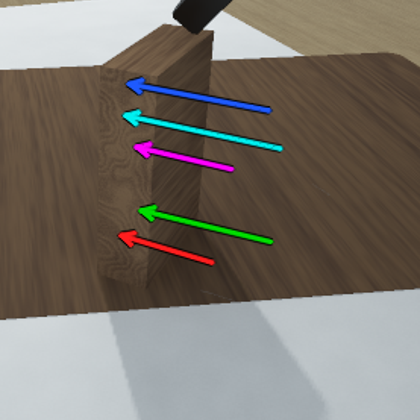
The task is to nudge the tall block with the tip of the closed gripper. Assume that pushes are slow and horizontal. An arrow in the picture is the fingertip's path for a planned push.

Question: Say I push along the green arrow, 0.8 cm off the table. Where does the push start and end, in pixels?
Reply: From (270, 241) to (141, 210)

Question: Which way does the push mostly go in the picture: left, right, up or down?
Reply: left

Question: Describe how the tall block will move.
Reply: It slides, and turns counterclockwise by about 40° (seen from above).
